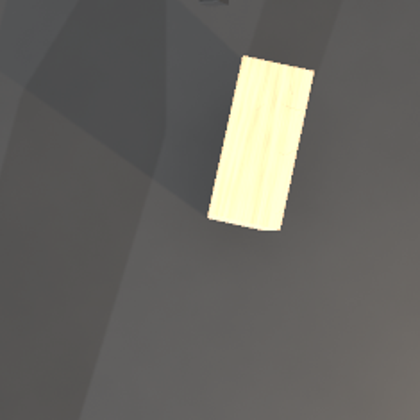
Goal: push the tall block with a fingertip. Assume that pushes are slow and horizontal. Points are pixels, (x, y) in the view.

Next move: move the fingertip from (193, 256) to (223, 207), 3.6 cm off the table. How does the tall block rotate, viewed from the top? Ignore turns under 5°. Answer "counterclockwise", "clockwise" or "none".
none
